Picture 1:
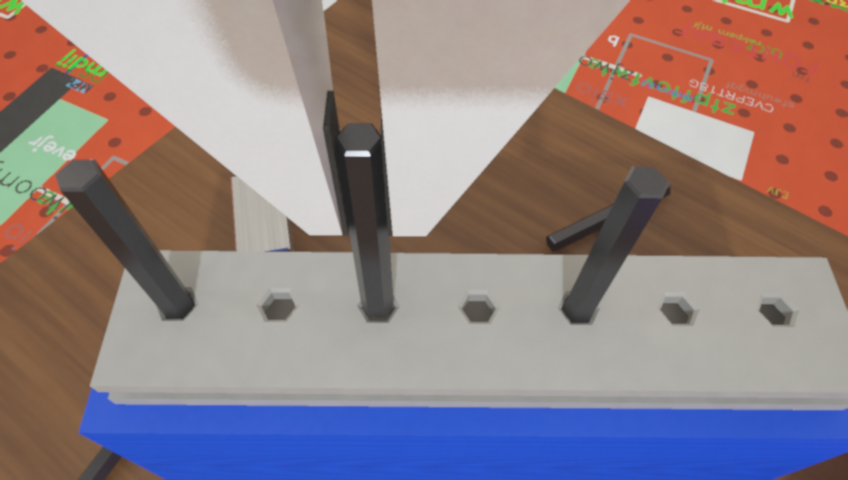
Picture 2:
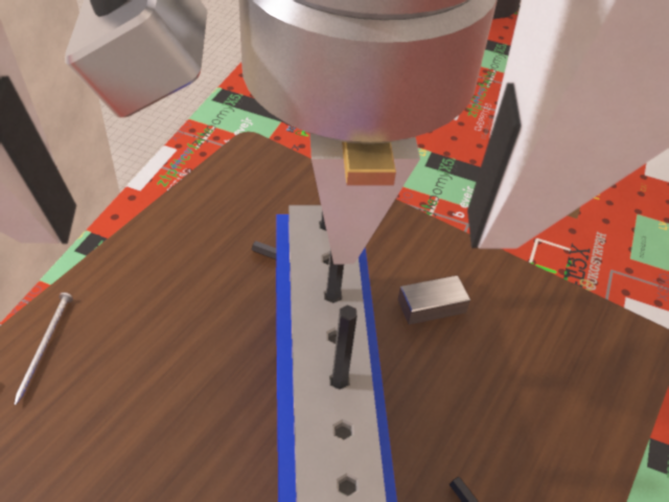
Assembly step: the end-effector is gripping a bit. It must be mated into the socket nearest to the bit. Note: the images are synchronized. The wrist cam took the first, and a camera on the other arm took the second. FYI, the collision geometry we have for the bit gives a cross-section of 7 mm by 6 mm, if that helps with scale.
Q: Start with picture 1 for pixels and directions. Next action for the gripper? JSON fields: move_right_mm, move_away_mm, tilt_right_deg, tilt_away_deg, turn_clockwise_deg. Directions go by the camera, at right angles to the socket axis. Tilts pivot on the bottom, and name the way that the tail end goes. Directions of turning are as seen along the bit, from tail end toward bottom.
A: {"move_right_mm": 0.2, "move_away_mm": -0.1, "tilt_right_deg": 0, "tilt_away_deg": 0, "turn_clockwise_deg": 0}
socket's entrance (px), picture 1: x=378, y=305
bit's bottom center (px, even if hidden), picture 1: x=377, y=305
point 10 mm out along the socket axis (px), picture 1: x=376, y=284
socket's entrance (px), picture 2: x=332, y=295
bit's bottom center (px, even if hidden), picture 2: x=333, y=294
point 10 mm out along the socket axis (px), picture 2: x=334, y=281
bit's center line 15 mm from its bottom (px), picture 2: x=335, y=272
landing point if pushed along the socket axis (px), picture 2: x=333, y=295
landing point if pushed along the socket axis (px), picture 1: x=377, y=305

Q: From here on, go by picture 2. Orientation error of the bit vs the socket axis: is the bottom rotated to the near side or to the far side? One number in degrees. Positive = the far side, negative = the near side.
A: 0

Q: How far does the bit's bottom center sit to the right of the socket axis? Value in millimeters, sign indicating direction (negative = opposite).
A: 0.0
